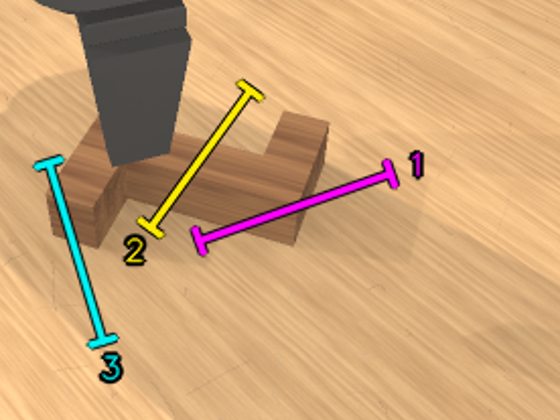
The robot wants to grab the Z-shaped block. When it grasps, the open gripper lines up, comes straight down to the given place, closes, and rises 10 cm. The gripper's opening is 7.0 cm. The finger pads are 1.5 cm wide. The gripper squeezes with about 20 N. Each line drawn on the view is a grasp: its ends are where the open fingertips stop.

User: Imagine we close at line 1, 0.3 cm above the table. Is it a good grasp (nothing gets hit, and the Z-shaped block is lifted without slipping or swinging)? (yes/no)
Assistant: no
